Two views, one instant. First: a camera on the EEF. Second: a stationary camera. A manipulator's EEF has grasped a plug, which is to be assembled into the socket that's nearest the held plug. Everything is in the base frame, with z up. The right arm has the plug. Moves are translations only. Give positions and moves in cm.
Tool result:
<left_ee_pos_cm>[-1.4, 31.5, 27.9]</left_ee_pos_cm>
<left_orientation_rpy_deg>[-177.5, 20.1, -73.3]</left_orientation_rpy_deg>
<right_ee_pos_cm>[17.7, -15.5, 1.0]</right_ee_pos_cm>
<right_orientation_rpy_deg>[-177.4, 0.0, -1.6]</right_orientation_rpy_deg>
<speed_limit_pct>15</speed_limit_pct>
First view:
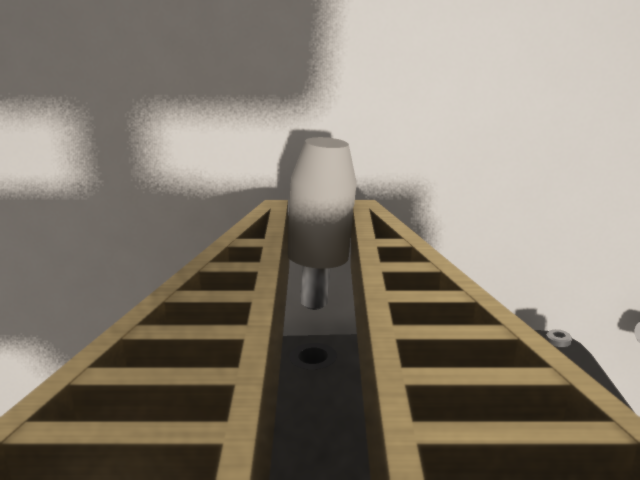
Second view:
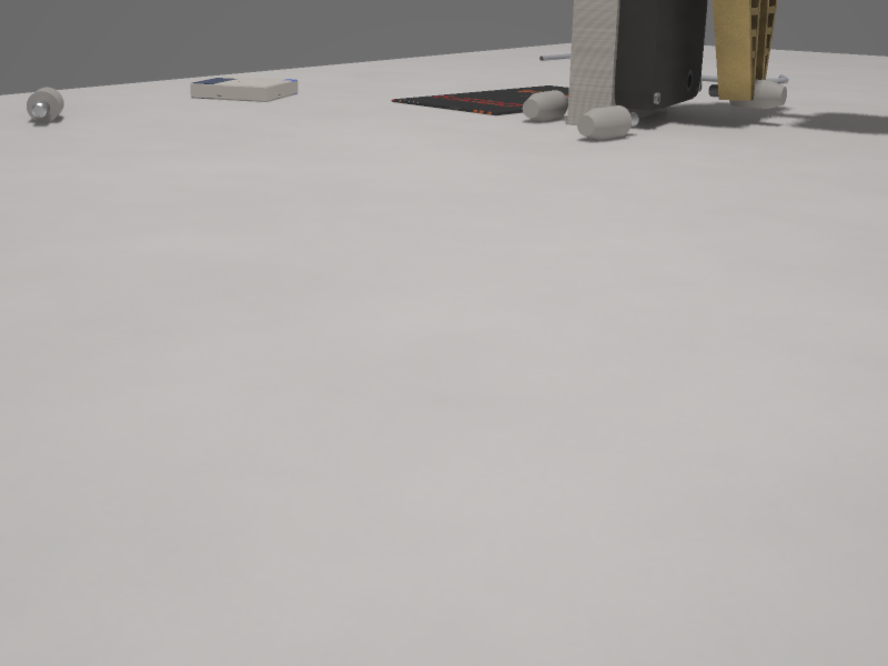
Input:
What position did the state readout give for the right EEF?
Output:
[17.7, -15.5, 1.0]
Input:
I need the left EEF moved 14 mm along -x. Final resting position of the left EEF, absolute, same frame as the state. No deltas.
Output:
[-2.8, 31.5, 27.9]
